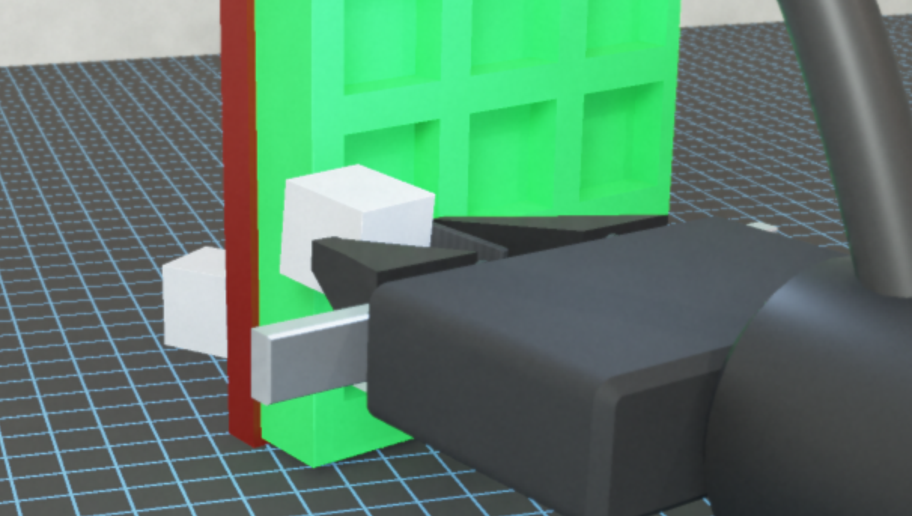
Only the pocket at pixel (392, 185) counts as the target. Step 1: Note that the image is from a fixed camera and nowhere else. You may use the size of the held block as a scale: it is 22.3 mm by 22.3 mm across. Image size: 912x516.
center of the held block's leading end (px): x=318, y=218
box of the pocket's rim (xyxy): [343, 118, 440, 253]
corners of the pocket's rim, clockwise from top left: x=343, y=134, x=440, y=118, x=438, y=232, x=343, y=253
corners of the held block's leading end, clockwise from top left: x=285, y=179, x=357, y=164, x=350, y=254, x=279, y=272
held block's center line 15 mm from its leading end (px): x=364, y=237
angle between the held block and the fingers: 9.0 degrees
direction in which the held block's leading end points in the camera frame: [-0.66, -0.31, 0.69]
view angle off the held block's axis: 47.2 degrees
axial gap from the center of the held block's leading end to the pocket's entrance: 6.6 mm
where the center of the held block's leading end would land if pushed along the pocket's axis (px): x=302, y=211
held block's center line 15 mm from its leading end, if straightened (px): x=357, y=233

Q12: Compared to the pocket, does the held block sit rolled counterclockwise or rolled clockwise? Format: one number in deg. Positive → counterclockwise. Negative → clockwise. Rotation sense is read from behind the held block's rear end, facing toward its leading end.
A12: -1.3

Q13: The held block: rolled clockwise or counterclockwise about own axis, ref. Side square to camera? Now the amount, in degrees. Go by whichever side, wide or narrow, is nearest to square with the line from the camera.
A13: counterclockwise, 26.8 degrees

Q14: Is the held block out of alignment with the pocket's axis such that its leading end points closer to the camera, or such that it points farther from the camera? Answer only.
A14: closer

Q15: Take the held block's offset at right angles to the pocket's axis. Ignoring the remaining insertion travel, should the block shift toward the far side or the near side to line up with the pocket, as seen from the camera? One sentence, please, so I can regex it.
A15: It should shift toward the far side.

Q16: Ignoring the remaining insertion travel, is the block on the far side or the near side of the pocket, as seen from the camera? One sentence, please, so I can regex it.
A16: It is on the near side.

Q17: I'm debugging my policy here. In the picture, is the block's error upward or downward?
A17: Downward

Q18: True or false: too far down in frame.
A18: True
